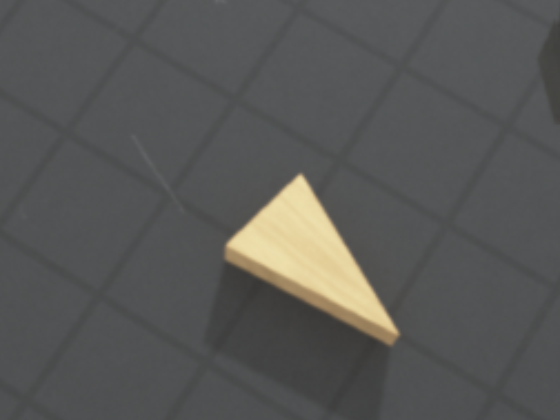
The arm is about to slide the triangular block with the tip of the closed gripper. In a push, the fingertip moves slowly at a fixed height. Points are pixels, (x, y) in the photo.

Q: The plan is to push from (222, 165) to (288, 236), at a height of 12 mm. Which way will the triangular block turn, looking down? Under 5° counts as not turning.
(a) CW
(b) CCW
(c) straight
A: c
